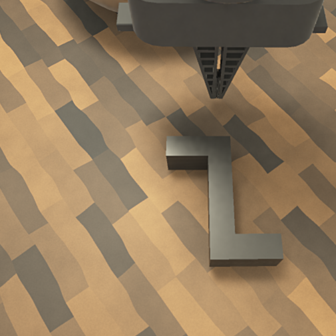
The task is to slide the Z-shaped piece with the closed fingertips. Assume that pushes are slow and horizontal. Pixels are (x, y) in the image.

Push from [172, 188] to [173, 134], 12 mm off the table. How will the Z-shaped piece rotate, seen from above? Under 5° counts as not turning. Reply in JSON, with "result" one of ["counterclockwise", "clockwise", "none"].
{"result": "clockwise"}
